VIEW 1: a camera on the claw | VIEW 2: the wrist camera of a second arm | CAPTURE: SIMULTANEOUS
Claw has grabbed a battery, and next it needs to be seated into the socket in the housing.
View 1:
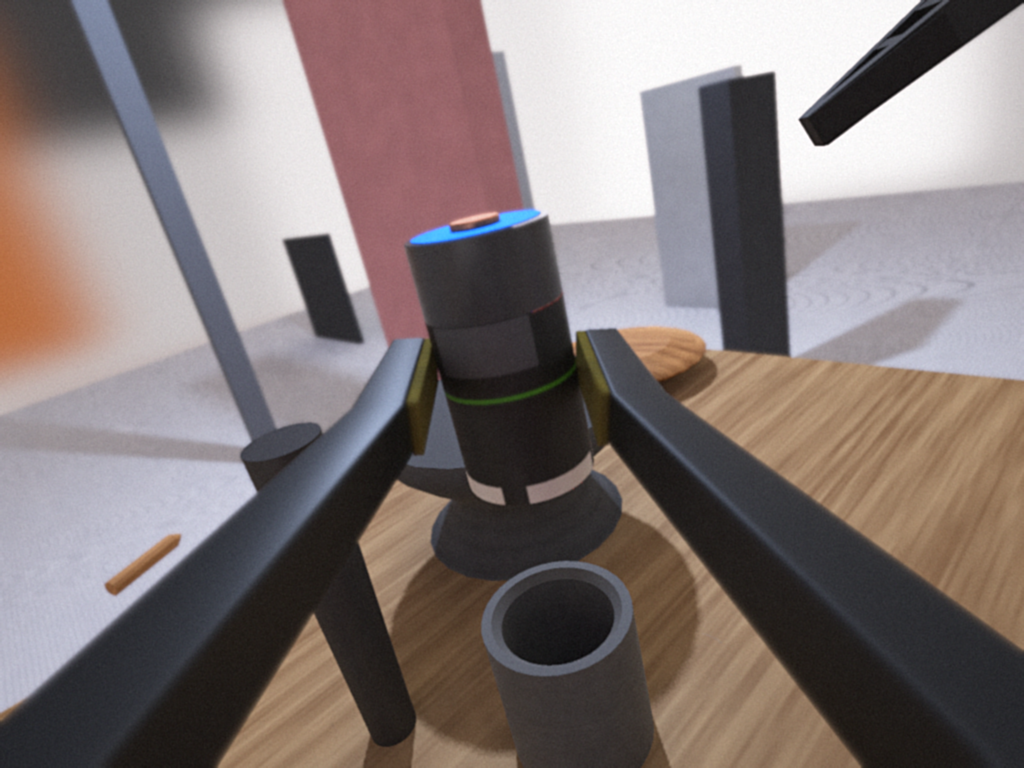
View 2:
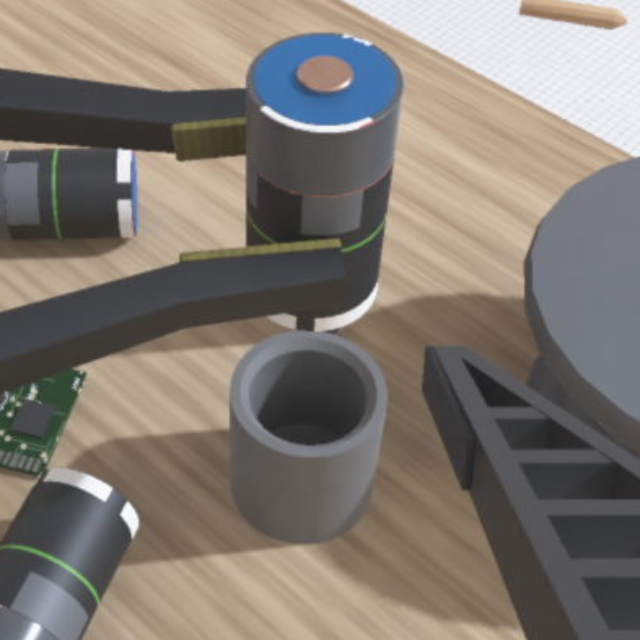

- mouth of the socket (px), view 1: [555, 612]
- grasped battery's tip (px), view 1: [531, 469]
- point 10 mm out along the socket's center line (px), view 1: [547, 577]
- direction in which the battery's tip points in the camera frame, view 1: [0.21, 0.91, 0.36]
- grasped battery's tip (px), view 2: [311, 281]
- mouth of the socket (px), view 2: [308, 390]
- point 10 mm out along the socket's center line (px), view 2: [310, 363]
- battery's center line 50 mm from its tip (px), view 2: [324, 78]
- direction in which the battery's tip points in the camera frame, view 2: [0.02, 0.65, 0.76]
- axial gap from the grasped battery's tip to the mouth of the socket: 39 mm
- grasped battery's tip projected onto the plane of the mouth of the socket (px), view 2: [302, 399]
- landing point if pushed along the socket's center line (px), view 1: [565, 615]
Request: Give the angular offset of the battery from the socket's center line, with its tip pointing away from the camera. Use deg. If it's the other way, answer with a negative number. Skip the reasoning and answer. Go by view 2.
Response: 0
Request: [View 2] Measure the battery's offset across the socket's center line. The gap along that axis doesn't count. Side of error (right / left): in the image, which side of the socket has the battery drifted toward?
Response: Left
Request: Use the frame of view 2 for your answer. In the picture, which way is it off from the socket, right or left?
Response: left
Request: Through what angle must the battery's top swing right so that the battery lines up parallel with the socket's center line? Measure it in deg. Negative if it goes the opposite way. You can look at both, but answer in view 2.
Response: 0
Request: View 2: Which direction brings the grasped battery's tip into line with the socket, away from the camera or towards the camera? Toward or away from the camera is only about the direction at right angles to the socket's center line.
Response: away
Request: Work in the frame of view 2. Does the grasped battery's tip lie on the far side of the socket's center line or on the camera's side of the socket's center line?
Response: camera's side
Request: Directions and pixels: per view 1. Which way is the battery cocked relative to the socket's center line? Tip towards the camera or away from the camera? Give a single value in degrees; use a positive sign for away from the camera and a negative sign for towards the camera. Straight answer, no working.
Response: 0
